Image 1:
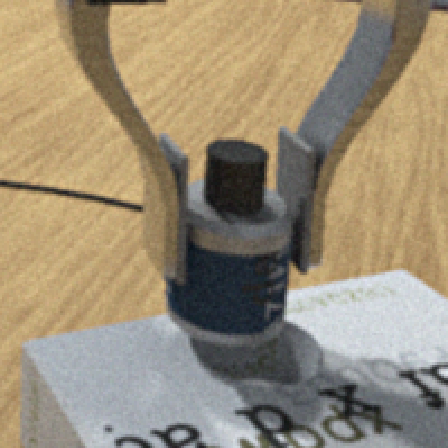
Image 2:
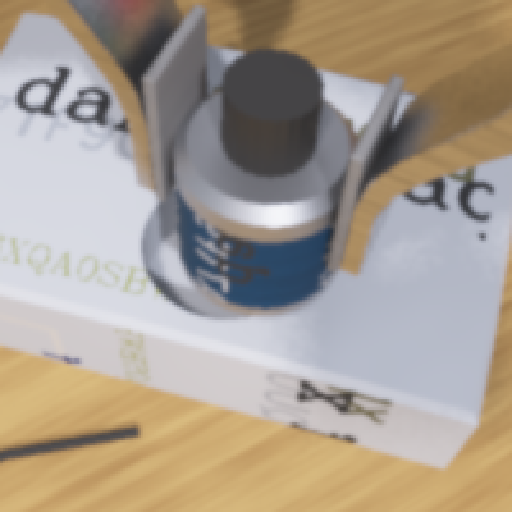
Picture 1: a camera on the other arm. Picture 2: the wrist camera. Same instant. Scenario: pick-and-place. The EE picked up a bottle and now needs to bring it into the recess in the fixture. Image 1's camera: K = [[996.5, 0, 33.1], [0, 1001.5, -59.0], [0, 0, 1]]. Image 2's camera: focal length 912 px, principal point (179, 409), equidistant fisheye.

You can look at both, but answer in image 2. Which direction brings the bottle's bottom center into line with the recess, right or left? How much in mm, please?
6 mm left
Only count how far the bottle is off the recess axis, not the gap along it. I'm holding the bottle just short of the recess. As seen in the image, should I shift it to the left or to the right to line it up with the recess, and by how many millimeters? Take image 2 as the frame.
To the left, 6 mm
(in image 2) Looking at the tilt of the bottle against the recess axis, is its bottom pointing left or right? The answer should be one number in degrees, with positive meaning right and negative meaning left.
-0.3
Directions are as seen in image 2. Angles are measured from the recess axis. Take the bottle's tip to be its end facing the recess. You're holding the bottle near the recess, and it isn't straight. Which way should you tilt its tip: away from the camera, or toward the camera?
away
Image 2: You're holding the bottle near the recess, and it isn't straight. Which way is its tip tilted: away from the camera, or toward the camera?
toward
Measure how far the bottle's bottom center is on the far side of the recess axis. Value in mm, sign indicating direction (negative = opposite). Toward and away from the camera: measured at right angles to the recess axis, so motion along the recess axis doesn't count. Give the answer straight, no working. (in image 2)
-5
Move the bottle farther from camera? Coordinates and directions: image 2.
Yes
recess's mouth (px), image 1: (255, 346)
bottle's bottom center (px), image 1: (223, 318)
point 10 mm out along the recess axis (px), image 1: (258, 306)
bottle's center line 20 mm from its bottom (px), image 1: (229, 239)
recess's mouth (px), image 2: (226, 244)
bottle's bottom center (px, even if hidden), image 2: (259, 251)
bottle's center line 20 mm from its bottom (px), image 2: (265, 180)
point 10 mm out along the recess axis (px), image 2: (226, 213)
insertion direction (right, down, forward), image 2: [0.04, 0.36, 0.93]
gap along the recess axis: 6 mm
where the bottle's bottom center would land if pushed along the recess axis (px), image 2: (258, 270)
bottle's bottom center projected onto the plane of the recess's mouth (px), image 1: (221, 343)
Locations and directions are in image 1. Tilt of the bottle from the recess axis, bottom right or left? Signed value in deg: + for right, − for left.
-1.5
